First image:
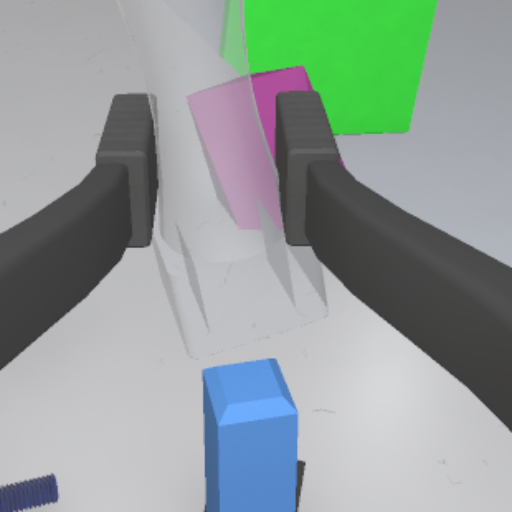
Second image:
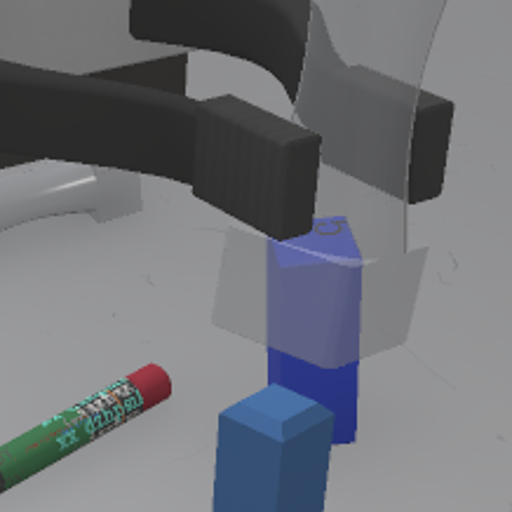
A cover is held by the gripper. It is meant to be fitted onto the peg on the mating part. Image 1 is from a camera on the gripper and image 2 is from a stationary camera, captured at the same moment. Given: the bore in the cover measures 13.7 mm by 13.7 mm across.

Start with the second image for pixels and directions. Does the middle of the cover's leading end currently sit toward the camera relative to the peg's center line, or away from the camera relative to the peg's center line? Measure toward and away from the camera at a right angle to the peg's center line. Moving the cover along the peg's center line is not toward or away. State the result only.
toward

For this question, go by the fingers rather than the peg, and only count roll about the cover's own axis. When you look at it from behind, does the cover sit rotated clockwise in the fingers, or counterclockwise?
counterclockwise

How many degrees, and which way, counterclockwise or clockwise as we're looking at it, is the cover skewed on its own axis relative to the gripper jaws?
14.9 degrees counterclockwise

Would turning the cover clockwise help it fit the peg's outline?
Yes.

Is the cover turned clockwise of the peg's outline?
No.

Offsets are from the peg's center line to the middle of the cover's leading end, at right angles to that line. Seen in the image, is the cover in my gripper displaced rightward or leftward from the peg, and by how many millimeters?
Rightward, 3.6 mm

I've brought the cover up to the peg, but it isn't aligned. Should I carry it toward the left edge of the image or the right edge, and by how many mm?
The left edge, 3.6 mm

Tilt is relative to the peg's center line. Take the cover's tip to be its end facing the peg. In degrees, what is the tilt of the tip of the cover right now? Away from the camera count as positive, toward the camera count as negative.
-7.5°

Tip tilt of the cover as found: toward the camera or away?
As found, the tip is tilted 7.5° toward the camera.

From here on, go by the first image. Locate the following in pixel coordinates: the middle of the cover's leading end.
(240, 296)

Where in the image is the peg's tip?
(248, 380)

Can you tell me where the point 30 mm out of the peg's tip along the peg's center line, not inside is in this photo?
(249, 220)

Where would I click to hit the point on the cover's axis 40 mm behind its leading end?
(195, 67)

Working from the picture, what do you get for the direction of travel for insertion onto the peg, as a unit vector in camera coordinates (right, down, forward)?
[0.02, 0.92, 0.38]

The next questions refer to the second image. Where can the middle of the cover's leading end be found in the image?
(308, 332)

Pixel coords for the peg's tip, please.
(278, 402)

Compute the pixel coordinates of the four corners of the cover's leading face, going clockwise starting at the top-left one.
(206, 322), (290, 297), (410, 342), (329, 371)

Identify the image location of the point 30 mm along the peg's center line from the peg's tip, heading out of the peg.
(295, 221)

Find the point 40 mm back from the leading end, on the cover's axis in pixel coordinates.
(364, 61)

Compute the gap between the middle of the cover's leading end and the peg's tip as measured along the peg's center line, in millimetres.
13.5 mm

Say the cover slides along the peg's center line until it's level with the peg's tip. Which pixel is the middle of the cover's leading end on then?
(300, 411)

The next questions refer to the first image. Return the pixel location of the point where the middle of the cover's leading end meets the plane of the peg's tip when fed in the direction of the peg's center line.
(240, 363)

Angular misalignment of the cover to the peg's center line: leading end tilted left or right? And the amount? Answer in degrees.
right, 9.0°

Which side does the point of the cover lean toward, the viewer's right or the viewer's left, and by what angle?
The viewer's right, 9.0°

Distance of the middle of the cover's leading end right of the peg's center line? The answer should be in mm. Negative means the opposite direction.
-1.3
